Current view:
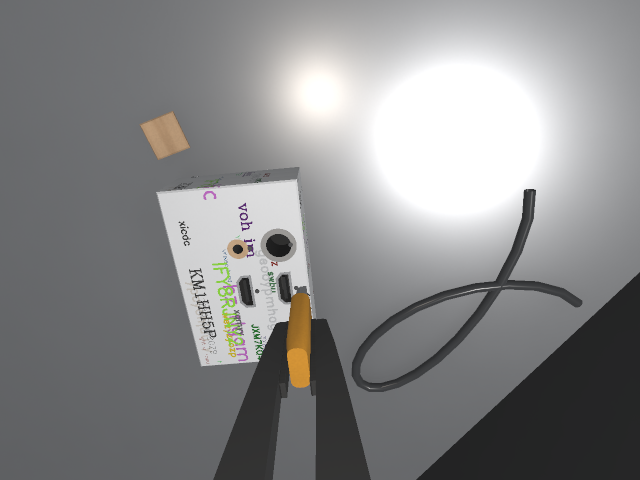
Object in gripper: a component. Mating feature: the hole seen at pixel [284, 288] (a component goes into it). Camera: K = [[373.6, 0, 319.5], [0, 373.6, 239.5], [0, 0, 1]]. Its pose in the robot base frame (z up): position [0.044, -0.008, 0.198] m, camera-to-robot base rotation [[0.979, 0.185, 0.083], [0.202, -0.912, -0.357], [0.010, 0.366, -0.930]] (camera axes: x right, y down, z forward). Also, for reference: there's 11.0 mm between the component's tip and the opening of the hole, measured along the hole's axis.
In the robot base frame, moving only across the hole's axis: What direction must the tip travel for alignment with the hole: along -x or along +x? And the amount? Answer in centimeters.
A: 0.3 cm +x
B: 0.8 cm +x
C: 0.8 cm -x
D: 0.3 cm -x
C
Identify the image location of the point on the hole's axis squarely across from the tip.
x=282, y=301
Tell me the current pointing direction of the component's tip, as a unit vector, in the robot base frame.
[0.00, 0.01, -1.00]
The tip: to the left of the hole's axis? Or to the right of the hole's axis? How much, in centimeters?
0.8 cm right
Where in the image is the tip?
x=302, y=300
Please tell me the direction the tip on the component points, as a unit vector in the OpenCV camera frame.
[-0.01, -0.37, 0.93]
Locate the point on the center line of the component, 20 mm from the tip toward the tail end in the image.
x=301, y=328
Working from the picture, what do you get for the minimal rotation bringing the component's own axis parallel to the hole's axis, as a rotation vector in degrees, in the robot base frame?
[0, 0, 0]
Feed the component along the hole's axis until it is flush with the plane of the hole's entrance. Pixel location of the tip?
x=303, y=288
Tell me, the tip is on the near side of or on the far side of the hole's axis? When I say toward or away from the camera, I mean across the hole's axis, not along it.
Near side
